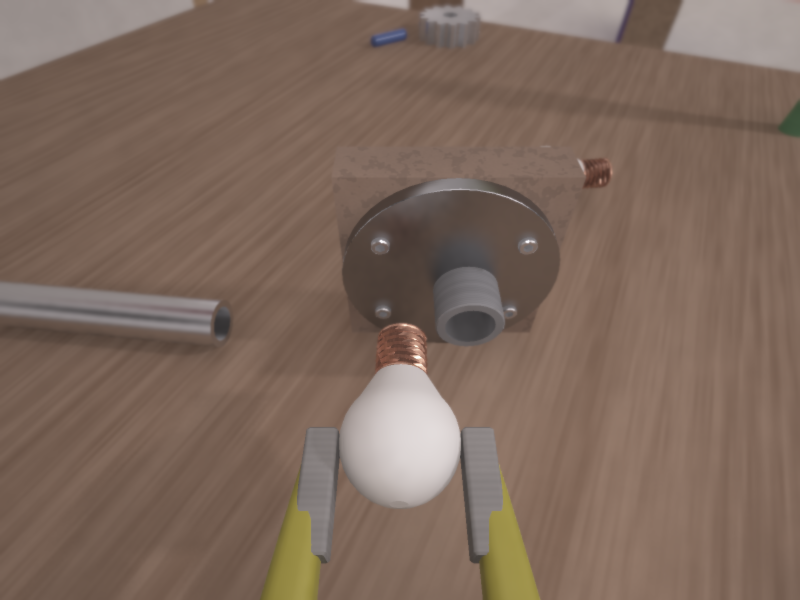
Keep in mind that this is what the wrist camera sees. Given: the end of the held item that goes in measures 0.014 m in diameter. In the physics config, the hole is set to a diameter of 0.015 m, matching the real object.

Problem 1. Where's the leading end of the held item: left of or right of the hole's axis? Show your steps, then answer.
Leading end at (401, 338), hole at (470, 326)
Gap along the axis ≈ 6.7 mm
Pushed straight in, it lands at (401, 319)
Its miss has a component of 67.6 px left
Scale that way ≈ 3.42 px/mm
Offset = 67.6 / 3.42 = 19.8 mm
So: Left
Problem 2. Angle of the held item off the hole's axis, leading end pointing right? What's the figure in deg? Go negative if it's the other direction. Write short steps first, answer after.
Leading end at (401, 338)
30 mm back along its center line: (400, 438)
If it were straight, that would be at (402, 440)
The difference has a component of 1.6 px left
At about 4.26 px/mm, that's 1.6 / 4.26 = 0.4 mm
Its tail end leans asin(0.4 / 30) = 1° that way, so its leading end points right
So: 1
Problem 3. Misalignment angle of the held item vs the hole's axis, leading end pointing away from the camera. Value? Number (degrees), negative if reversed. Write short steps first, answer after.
Leading end at (401, 338)
30 mm back along its center line: (400, 438)
If it were straight, that would be at (402, 440)
The difference has a component of 2.6 px toward the camera
At about 1.85 px/mm, that's 2.6 / 1.85 = 1.4 mm
Its tail end leans asin(1.4 / 30) = 3° that way, so its leading end points away from the camera
So: 3
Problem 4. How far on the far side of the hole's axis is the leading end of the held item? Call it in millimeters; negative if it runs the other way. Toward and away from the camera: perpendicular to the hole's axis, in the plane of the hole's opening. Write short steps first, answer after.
Leading end at (401, 338), hole at (470, 326)
Gap along the axis ≈ 6.7 mm
Pushed straight in, it lands at (401, 319)
Its miss has a component of 11.9 px toward the camera
Scale that way ≈ 2.11 px/mm
Offset = 11.9 / 2.11 = 5.6 mm
So: -5.6
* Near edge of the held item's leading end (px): (399, 322)
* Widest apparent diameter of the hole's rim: 51 px
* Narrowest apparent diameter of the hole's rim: 31 px
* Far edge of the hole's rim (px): (469, 341)
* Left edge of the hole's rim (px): (444, 328)
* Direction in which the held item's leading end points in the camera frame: [0.02, -0.72, 0.70]
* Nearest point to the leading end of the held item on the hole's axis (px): (472, 345)
